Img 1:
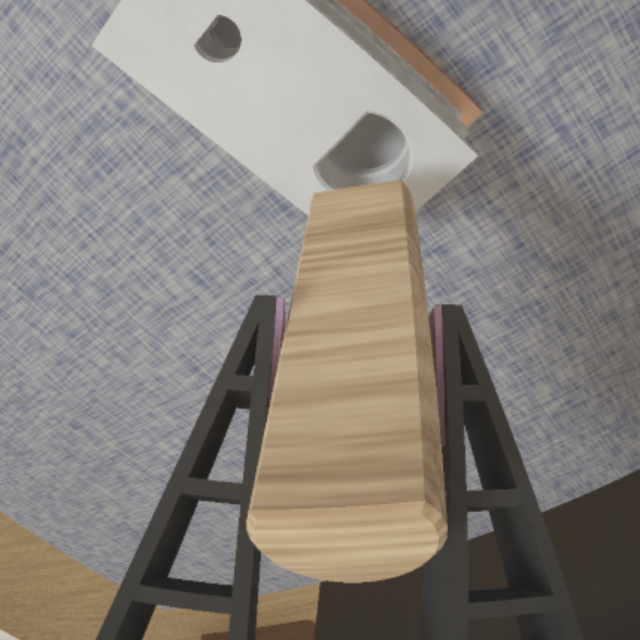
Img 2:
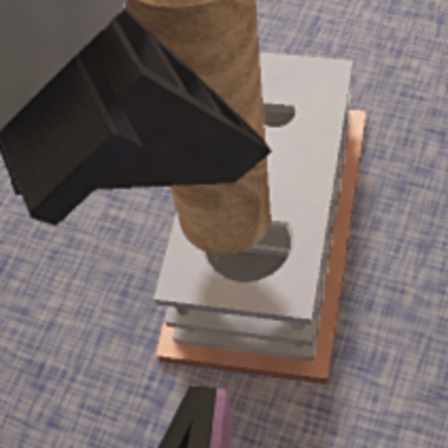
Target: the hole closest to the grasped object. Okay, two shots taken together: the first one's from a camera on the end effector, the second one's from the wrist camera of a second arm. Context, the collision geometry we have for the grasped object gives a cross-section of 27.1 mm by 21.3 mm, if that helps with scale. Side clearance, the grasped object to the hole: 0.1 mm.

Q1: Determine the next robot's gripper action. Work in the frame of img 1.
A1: Twist the grasped object 37° counterclockwise, as seen from its tail end. Shift the grasped object 0.6 mm left and 5.3 mm towards the camera. Then push it straight in.

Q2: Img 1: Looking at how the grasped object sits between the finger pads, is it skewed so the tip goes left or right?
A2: Right

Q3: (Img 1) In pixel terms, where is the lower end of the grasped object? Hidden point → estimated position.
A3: [362, 210]

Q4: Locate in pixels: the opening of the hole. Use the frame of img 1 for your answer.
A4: [362, 158]

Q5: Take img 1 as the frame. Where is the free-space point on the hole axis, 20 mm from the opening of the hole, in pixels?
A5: [361, 191]

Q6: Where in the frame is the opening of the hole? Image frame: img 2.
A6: [247, 242]

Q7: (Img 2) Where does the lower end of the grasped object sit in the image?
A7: [226, 216]

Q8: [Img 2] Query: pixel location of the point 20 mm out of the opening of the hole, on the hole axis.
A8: [241, 207]

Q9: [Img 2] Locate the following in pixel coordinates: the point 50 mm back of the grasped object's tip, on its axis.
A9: [207, 102]

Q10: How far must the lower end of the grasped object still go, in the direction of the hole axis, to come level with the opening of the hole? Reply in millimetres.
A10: 20.7 mm

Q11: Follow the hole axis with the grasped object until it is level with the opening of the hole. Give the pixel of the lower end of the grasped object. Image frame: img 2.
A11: [234, 251]

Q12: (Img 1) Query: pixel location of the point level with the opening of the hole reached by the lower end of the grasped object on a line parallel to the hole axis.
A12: [363, 175]
